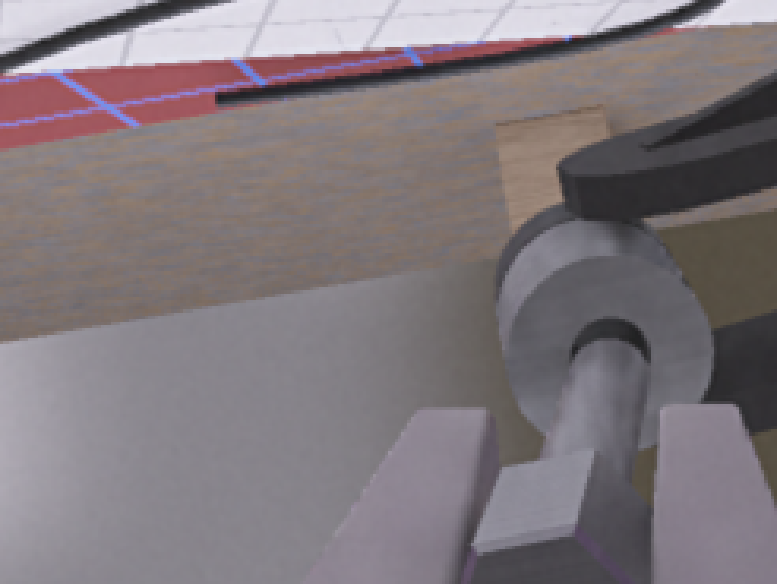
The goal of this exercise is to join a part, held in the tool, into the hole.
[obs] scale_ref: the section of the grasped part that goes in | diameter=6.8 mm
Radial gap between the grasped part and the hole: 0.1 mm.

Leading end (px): [609, 378]
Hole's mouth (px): [610, 356]
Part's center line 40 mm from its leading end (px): [564, 547]
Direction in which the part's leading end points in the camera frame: [0.02, -0.24, 0.97]
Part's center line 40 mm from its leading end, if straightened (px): [668, 545]
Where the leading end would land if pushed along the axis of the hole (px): [598, 348]
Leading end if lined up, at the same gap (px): [621, 387]
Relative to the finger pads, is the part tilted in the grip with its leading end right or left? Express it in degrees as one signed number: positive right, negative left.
0
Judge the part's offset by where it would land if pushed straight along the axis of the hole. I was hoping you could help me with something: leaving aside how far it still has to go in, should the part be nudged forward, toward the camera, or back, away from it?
back
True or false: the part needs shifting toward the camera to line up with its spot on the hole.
False
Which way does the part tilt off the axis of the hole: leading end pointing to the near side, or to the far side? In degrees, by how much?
Far side, 3 degrees
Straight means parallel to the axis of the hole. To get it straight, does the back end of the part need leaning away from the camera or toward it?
Away from the camera
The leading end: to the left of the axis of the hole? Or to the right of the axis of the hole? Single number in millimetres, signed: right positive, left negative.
-0.7
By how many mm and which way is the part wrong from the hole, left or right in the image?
0.7 mm left
